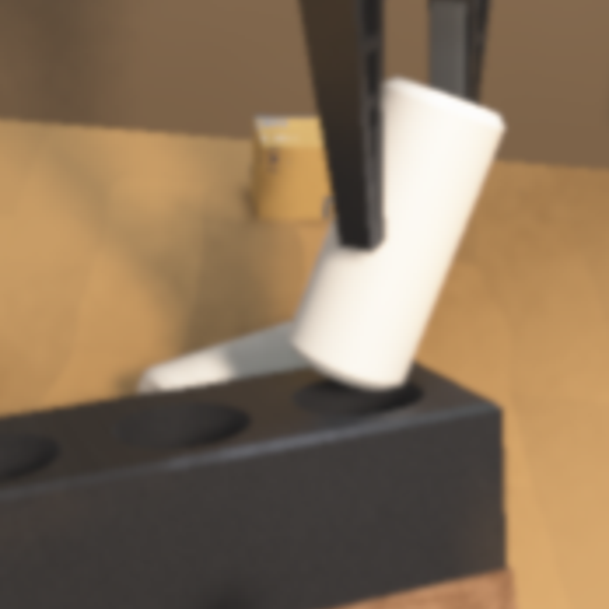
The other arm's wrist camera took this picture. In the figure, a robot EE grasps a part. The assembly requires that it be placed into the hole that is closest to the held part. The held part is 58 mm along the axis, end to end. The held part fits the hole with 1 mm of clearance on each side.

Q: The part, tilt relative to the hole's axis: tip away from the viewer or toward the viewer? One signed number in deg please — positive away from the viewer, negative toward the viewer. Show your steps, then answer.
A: If it were straight, the part would be seen about 74° from end-on
It's seen about 76° from end-on
Its back end leans 76 - 74 = 2° away from the viewer, so its tip points toward the viewer
Answer: -2
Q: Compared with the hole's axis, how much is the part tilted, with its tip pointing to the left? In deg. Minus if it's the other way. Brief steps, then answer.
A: Tip at (341, 365)
50 mm back along its center line: (432, 132)
If it were straight, that would be at (329, 117)
The difference has a component of 102.4 px to the right
At about 5.16 px/mm, that's 102.4 / 5.16 = 19.8 mm
Its back end leans asin(19.8 / 50) = 23° that way, so its tip points to the left
Answer: 23
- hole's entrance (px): (357, 394)
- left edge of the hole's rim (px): (291, 397)
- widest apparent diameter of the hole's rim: 133 px
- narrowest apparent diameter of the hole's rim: 41 px
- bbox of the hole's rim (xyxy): [291, 375, 424, 416]
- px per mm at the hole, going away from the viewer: 1.5
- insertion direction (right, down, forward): [0.06, 0.98, 0.17]
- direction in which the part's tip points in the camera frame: [-0.34, 0.93, 0.16]
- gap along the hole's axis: 5.6 mm
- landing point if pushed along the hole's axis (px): (343, 392)
